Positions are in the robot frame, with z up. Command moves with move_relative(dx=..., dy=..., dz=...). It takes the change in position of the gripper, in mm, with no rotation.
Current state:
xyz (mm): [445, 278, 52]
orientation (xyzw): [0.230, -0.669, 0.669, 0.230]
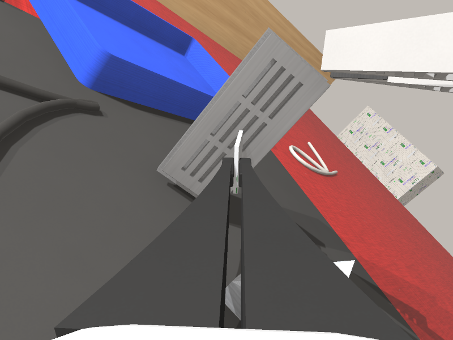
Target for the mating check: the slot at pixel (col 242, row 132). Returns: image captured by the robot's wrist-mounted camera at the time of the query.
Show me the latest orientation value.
[0.230, -0.669, 0.669, 0.230]
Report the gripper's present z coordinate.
52 mm
